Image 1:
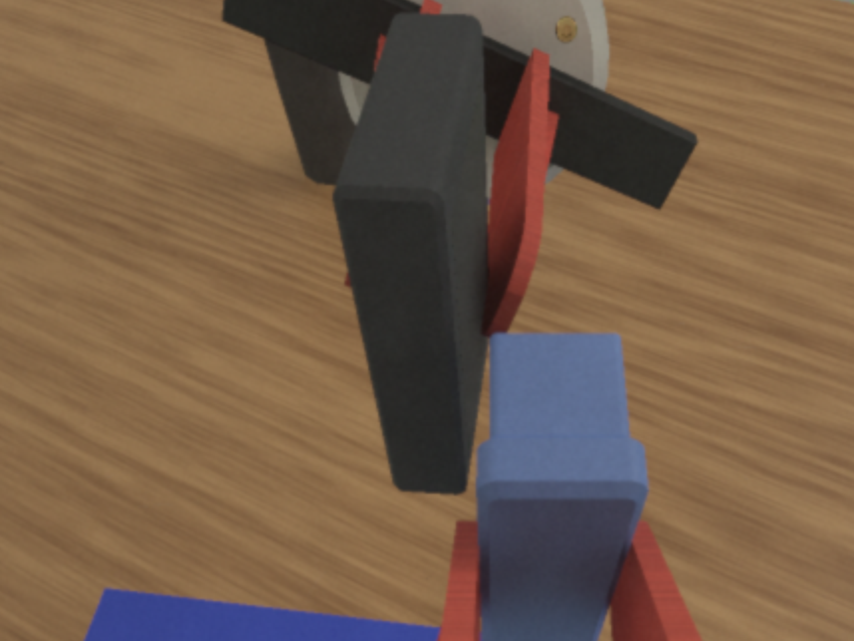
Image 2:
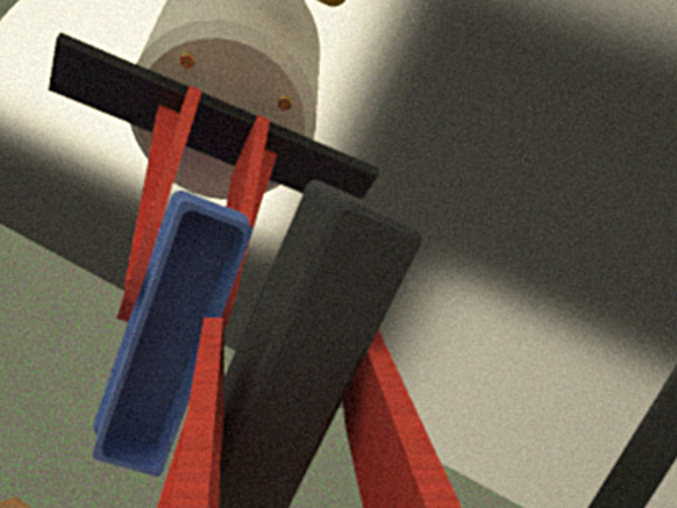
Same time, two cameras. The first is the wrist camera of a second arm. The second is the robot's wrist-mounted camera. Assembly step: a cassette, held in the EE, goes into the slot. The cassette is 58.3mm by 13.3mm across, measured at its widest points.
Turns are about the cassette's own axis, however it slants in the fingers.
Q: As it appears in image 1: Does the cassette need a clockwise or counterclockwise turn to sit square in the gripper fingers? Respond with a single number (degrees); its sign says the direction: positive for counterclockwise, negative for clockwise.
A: -22
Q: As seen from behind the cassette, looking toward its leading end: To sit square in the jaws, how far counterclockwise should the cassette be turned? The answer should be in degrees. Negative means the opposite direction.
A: 22
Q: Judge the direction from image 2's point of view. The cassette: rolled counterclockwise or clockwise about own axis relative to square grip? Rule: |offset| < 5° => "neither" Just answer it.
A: Clockwise
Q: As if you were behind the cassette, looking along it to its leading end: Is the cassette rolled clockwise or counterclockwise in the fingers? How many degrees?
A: Clockwise, 22°
